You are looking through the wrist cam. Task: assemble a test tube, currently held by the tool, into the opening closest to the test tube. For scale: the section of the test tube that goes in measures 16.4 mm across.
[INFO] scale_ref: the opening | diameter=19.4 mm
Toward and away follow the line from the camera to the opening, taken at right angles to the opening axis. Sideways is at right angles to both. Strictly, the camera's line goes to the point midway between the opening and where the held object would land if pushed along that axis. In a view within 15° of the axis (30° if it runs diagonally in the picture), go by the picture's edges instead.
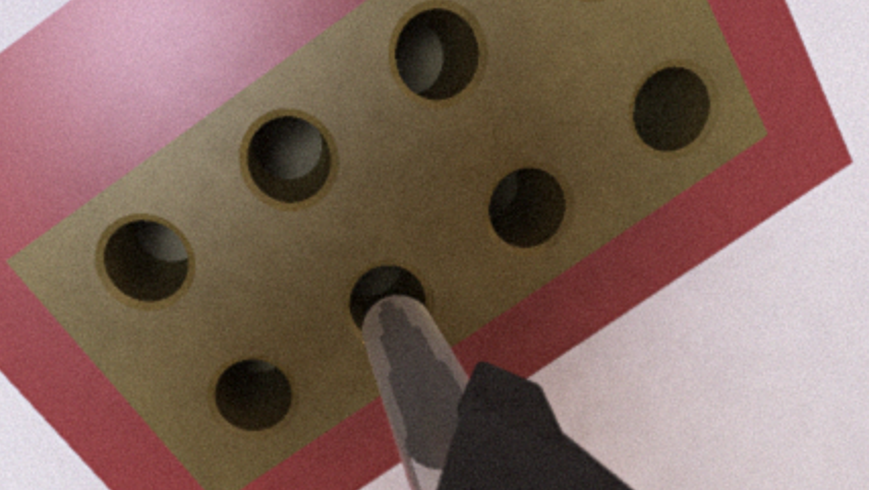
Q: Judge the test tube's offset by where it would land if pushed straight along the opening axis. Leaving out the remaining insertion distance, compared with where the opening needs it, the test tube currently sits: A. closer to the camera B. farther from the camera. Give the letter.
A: B
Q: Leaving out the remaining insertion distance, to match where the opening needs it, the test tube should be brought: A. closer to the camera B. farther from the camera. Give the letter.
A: A
